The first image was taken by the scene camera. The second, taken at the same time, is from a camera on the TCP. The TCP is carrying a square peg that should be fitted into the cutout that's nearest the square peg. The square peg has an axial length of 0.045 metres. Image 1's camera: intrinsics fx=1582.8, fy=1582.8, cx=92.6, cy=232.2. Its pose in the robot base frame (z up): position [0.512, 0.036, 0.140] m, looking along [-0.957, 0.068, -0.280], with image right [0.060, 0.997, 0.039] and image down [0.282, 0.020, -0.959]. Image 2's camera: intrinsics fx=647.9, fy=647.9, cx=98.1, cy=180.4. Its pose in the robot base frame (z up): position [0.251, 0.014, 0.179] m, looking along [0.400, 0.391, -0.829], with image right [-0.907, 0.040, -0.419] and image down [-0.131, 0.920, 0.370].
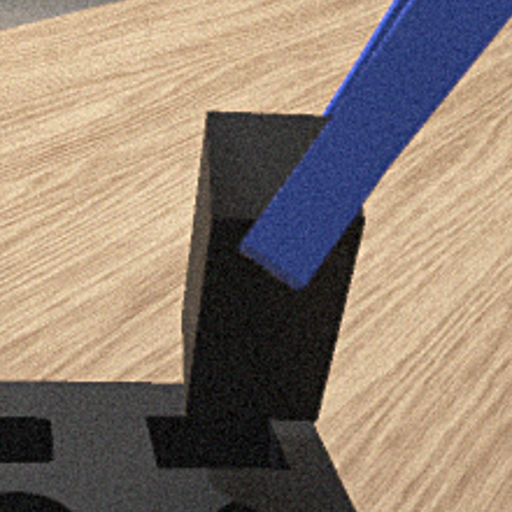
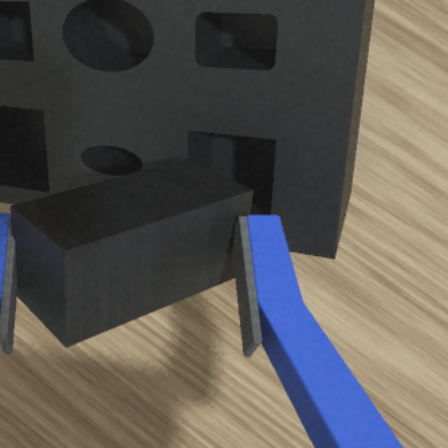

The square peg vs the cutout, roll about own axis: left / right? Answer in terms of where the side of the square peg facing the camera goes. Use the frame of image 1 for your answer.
Left
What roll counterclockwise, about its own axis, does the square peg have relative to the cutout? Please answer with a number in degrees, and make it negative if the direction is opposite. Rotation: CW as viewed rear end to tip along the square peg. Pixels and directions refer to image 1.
-3
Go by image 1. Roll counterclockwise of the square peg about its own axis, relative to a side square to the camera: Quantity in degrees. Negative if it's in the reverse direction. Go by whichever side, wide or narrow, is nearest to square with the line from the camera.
11
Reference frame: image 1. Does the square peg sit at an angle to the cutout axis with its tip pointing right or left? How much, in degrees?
3 degrees left
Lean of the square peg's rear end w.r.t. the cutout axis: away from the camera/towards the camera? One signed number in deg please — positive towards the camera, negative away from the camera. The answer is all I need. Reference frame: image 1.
31
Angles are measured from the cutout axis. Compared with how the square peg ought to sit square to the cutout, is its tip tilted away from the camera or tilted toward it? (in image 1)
Away from the camera
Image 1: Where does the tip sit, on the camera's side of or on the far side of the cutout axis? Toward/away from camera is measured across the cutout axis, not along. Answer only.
Far side
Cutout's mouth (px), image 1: (215,441)
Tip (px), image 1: (247,366)
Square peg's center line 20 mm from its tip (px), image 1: (262,283)
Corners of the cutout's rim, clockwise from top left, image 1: (144,415), (268,416), (290,469), (157,468)
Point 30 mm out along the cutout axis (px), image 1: (227,259)
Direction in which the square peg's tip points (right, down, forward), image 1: [-0.04, 0.67, 0.74]
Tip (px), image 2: (214,215)
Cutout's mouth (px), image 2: (229,176)
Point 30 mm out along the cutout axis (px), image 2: (190,231)
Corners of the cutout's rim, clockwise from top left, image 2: (187,130), (276,139), (270,221), (186,208)
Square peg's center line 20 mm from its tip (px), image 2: (142,239)
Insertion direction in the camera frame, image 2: [0.42, -0.37, 0.83]
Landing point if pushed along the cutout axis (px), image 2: (228,193)
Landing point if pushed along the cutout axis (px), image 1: (242,441)
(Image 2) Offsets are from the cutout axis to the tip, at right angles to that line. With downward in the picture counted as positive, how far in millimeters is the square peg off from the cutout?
+4.3 mm
